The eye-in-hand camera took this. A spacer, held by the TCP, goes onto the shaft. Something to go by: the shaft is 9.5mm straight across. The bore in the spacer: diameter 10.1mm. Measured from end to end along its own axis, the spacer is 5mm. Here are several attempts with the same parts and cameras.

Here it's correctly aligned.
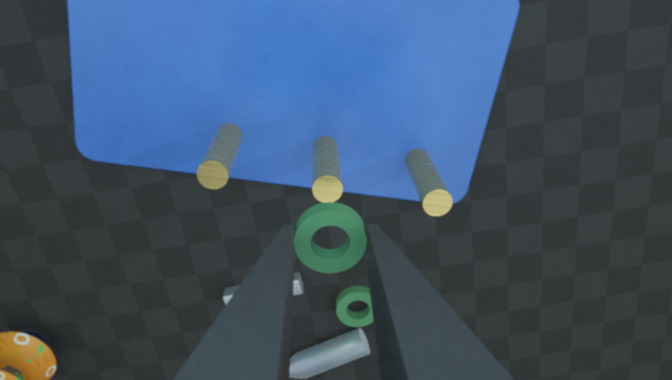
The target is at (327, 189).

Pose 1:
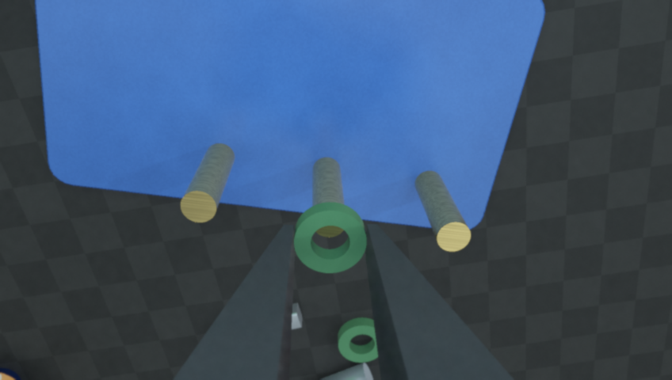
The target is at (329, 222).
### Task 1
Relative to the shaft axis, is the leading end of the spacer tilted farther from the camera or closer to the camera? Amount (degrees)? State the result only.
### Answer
0.0°

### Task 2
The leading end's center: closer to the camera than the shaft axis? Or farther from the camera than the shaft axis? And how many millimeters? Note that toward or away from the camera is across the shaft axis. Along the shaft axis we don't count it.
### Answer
0 mm

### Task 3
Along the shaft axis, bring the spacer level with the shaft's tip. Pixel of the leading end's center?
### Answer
(329, 222)

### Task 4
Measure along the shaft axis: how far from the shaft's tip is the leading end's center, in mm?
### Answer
6 mm

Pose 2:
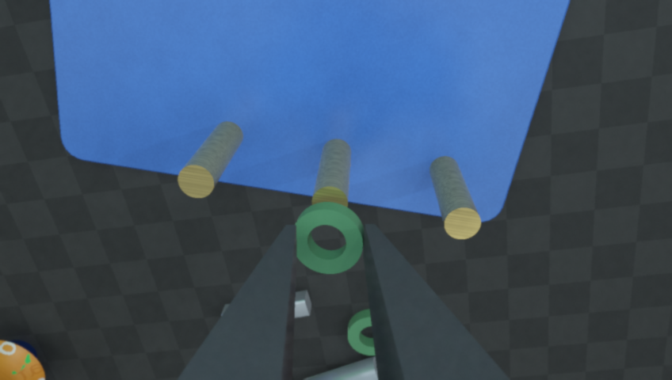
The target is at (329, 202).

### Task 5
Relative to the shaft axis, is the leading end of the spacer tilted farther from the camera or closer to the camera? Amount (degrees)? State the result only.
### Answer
farther, 2.0°

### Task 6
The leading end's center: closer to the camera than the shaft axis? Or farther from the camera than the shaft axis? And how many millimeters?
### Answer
farther, 8 mm

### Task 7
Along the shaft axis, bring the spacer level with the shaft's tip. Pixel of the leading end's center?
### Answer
(330, 229)

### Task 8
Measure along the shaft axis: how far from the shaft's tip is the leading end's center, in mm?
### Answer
2 mm

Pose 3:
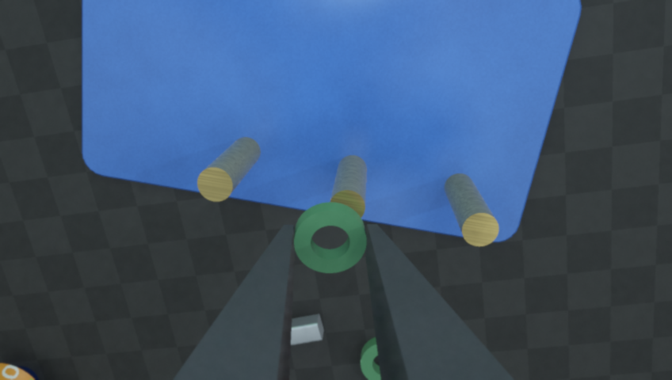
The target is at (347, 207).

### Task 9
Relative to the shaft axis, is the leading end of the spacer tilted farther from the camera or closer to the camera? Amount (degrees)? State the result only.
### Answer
closer, 6.1°

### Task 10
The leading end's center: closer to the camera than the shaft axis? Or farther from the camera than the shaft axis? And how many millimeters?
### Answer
farther, 7 mm

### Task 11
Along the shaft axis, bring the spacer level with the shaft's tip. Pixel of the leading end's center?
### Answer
(330, 230)

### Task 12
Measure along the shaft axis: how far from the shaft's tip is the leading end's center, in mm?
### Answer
2 mm

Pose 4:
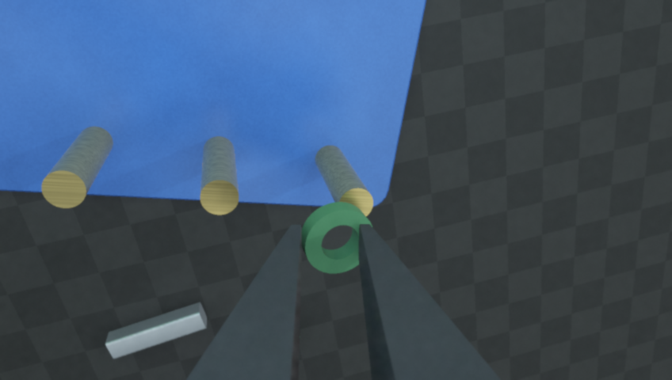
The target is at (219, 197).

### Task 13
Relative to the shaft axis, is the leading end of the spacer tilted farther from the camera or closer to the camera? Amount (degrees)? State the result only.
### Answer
closer, 2.8°

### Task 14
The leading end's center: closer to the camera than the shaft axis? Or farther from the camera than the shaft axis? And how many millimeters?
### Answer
farther, 17 mm

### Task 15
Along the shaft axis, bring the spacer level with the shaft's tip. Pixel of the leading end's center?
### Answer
(332, 229)

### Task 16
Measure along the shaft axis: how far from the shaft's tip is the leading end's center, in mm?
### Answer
2 mm

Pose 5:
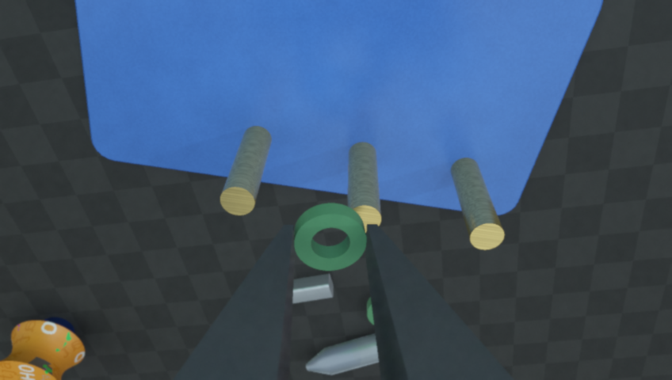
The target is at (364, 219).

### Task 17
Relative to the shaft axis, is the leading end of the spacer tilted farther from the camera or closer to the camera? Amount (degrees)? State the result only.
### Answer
farther, 0.3°

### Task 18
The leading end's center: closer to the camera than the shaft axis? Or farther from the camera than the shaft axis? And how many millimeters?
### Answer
closer, 2 mm

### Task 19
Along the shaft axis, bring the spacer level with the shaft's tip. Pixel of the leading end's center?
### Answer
(330, 212)

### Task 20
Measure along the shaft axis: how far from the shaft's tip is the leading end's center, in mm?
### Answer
8 mm

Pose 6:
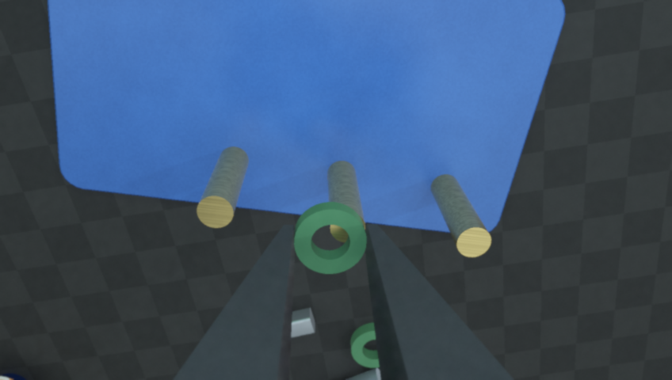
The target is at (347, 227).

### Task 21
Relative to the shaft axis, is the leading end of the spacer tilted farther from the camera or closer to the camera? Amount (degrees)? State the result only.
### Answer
farther, 2.9°

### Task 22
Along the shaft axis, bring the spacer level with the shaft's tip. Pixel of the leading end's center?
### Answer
(329, 228)

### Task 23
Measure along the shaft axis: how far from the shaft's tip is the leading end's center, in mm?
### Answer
3 mm

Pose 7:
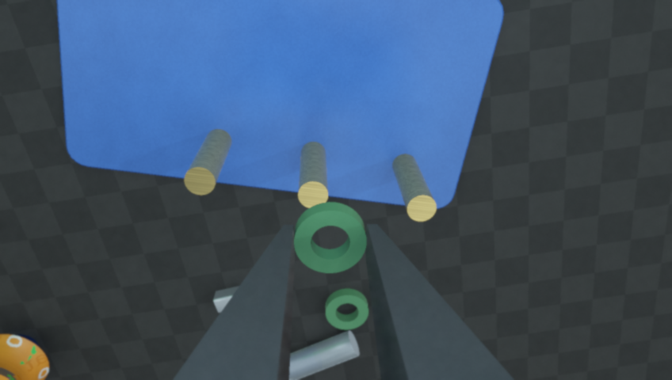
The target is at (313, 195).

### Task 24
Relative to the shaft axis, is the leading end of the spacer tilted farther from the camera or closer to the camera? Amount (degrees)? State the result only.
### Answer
0.0°

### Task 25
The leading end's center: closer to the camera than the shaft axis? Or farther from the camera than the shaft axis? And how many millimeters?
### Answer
closer, 3 mm

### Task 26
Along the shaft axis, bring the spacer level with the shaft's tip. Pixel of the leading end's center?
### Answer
(327, 186)

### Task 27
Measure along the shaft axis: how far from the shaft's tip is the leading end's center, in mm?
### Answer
29 mm
